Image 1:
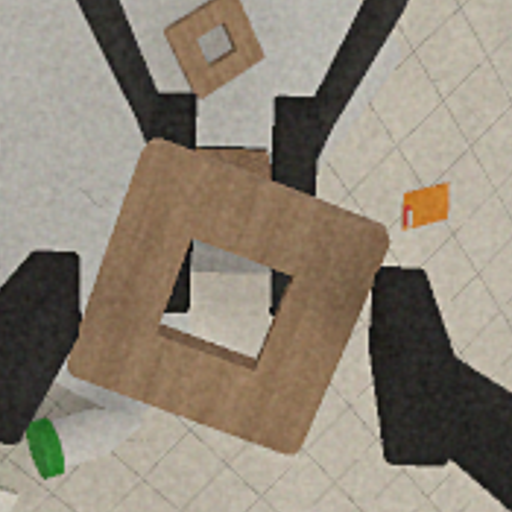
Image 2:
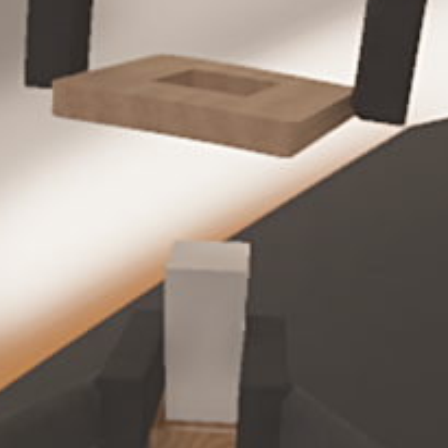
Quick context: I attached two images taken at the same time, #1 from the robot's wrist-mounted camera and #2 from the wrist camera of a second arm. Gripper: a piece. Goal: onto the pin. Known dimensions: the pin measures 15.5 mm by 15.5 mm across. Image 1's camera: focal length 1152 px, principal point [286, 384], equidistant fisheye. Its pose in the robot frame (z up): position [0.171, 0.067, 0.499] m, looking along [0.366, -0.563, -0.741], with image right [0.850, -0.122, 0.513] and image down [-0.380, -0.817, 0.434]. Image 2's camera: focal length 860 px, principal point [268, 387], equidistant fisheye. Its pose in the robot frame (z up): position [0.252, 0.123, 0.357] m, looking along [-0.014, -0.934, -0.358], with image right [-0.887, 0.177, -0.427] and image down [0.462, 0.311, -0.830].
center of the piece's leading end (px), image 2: [214, 113]
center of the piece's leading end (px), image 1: [226, 295]
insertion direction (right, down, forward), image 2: [-0.05, 0.86, 0.50]
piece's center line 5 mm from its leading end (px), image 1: [224, 304]
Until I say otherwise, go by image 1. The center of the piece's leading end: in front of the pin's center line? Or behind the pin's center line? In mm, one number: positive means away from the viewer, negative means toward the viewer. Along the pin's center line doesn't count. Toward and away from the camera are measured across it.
-13.3
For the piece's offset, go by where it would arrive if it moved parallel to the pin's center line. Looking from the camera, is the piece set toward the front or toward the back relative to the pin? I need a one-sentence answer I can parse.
It is set toward the front.
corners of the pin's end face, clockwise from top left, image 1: [190, 272], [271, 274], [268, 350], [188, 348]
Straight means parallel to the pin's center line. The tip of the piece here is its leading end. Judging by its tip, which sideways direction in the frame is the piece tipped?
Right
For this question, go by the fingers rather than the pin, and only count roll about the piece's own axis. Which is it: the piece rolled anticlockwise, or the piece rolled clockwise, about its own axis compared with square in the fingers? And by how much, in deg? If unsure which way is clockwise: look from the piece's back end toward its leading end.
clockwise, 19 deg
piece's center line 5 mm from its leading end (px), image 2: [217, 85]
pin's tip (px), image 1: [229, 311]
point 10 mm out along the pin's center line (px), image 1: [229, 328]
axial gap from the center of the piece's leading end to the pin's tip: 31.6 mm
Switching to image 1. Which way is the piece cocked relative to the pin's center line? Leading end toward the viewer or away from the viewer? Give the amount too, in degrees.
0 deg
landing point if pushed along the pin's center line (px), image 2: [208, 281]
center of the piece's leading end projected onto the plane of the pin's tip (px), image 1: [226, 245]
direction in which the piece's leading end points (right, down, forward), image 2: [-0.12, 0.85, 0.50]
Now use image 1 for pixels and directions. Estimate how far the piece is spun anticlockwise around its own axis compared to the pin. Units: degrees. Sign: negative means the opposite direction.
-19
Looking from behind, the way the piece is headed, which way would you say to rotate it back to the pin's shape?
Counterclockwise.
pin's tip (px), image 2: [208, 255]
